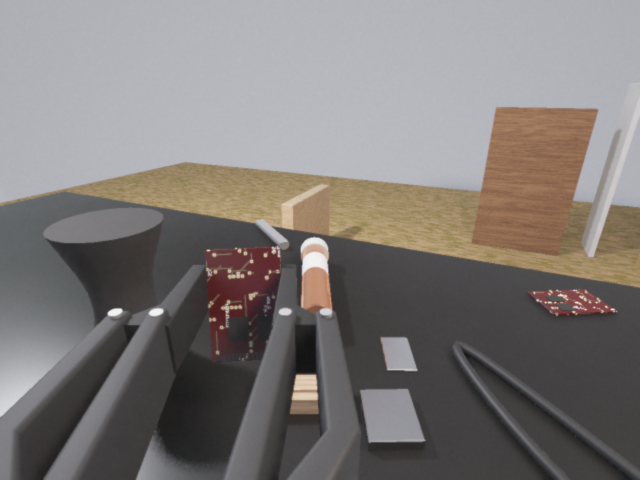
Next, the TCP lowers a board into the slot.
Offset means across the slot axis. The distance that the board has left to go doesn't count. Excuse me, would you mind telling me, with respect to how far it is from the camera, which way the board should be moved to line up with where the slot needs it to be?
Farther from the camera

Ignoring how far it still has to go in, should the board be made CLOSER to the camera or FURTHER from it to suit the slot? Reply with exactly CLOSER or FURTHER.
FURTHER

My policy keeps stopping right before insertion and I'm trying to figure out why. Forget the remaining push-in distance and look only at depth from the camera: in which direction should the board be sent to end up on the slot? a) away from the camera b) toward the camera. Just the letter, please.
a

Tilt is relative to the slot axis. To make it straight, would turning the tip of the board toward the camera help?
No

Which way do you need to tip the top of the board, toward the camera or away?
toward

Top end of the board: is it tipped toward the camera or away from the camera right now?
away

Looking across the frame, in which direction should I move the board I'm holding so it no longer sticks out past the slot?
To the right.
